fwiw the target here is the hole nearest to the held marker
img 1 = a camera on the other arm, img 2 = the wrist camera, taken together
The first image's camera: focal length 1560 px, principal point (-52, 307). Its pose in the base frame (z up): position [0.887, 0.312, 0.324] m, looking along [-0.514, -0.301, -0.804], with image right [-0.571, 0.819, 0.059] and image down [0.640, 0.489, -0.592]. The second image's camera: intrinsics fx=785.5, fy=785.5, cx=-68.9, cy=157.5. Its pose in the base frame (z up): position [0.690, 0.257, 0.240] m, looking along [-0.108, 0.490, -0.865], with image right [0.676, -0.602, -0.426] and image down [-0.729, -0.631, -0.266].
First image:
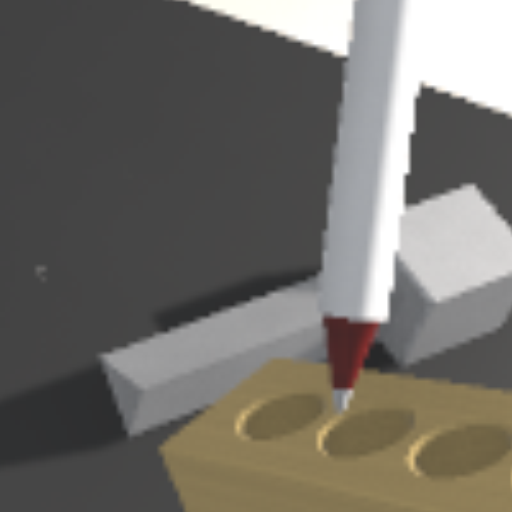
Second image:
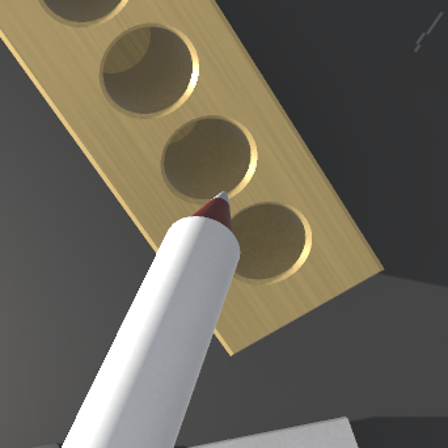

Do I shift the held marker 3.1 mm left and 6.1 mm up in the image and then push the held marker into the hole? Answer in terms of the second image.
Not yet. Swing the held marker's rear end 27° right and 11° up in the image, pivoting on its leading end. Then make that move, and push it straight in.
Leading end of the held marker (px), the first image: (338, 412)
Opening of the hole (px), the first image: (365, 429)
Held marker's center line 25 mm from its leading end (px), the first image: (355, 281)
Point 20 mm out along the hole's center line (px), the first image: (331, 336)
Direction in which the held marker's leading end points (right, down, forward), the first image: [-0.08, 0.98, 0.17]
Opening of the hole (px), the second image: (208, 161)
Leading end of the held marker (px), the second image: (224, 194)
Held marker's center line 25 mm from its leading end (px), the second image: (193, 266)
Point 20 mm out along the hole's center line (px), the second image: (243, 199)
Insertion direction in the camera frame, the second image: [0.04, -0.32, 0.95]
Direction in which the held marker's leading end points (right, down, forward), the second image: [0.48, -0.46, 0.74]
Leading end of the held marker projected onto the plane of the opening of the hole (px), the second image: (221, 190)
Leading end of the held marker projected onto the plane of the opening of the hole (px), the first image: (342, 421)
